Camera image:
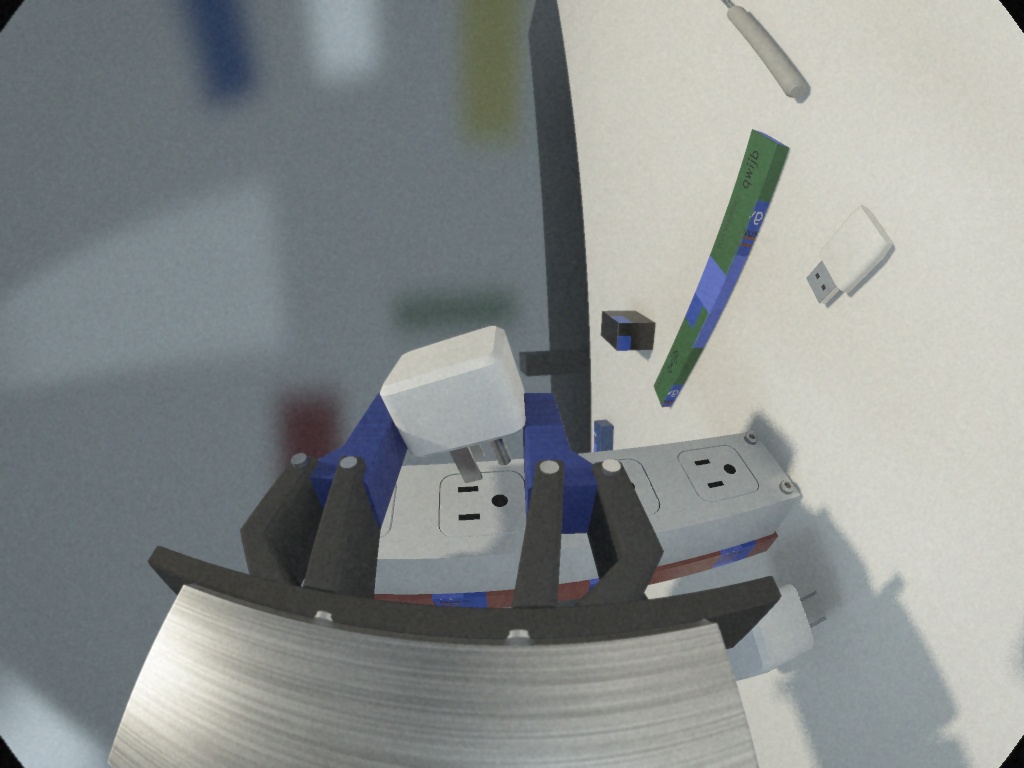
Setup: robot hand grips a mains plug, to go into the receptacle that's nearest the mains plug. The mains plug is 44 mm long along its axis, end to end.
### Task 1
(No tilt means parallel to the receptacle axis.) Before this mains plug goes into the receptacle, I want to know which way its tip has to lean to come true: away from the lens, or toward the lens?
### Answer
Away from the lens

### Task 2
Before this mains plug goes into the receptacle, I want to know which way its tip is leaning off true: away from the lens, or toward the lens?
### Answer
Toward the lens

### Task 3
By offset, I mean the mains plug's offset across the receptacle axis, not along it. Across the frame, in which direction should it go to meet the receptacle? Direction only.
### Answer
left

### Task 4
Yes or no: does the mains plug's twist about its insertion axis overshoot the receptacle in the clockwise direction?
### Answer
Yes

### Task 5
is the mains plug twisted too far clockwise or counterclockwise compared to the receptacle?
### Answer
clockwise

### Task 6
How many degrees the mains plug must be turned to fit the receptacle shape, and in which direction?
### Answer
5° counterclockwise

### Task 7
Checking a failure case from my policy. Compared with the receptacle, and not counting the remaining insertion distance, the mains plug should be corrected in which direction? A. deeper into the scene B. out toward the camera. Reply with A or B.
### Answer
B

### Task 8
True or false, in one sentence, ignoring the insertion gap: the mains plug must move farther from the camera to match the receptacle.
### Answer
False, it must not move farther from the camera.

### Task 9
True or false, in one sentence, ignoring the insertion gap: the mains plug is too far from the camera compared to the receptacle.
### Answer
True, it is too far from the camera.

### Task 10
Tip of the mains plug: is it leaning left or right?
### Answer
Right.
